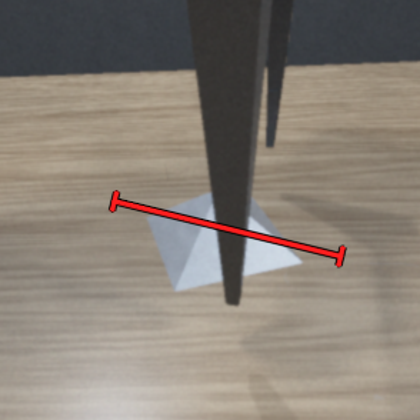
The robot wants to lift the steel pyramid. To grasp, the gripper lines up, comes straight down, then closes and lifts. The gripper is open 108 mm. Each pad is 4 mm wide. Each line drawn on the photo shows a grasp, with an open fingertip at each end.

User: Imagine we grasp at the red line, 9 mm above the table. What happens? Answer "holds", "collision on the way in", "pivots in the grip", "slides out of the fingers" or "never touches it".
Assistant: slides out of the fingers
